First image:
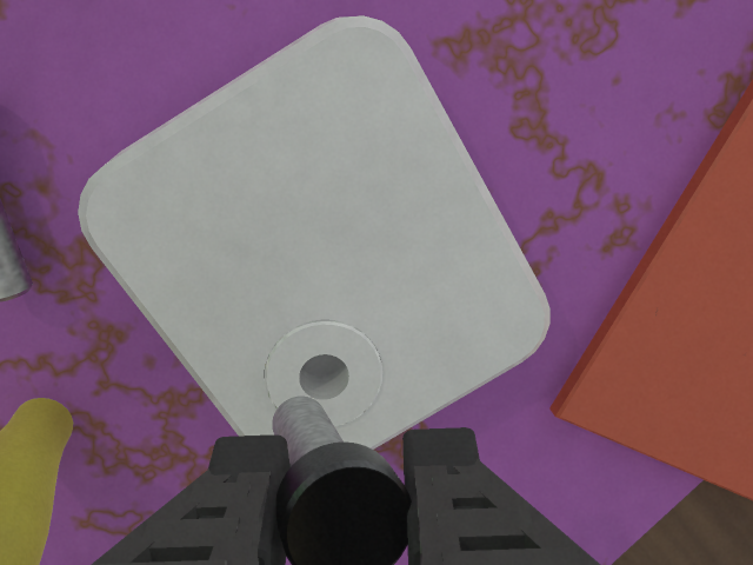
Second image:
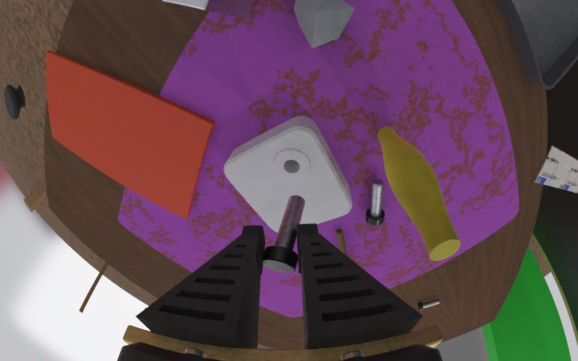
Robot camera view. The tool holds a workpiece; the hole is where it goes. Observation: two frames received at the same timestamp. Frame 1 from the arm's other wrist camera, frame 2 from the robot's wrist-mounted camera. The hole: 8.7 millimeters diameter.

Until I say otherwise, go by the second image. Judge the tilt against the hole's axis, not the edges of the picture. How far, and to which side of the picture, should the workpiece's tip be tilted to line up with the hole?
7° to the left
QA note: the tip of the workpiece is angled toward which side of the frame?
Right
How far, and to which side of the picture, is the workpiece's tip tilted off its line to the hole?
7° to the right
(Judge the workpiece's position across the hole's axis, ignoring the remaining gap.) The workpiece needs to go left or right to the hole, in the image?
Left
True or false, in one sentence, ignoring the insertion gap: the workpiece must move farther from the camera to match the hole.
False, it must not move farther from the camera.
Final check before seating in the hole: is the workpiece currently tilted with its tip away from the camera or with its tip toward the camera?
It is tilted with its tip 11° toward the camera.
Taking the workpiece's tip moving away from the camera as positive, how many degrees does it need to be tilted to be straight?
11°
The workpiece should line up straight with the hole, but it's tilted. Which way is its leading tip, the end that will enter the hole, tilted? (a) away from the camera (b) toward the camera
b
